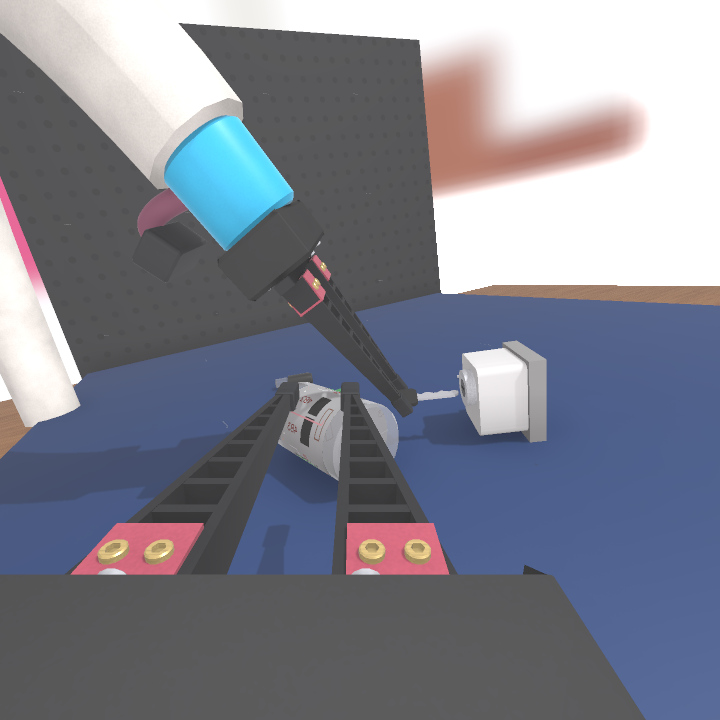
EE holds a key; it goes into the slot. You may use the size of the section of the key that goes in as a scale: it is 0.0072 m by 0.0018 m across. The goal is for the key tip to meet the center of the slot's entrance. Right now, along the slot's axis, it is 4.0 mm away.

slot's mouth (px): [463, 388]
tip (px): [458, 392]
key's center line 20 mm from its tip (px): [429, 395]
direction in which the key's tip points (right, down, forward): [0.98, -0.12, -0.13]
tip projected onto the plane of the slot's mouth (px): [463, 391]
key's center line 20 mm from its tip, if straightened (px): [430, 395]

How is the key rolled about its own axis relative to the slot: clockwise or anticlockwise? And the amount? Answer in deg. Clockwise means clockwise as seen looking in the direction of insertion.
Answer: Hard to tell from this view: somewhere between 40° clockwise and 7° anticlockwise. I'd look again from closer, or from another side.

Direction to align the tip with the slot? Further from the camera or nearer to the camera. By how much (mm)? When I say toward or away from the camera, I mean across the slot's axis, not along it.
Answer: Unclear from this view: probably between 10.0 mm nearer and 7.0 mm further. A closer look or another angle would help.

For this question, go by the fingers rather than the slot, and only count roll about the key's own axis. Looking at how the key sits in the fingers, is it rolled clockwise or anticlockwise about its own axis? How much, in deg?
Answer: Can't tell exactly from this view: somewhere between 44° clockwise and 2° anticlockwise. A closer look or another angle would help.

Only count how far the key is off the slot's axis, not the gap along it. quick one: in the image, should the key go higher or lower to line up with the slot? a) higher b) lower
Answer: a

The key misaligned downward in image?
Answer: Yes
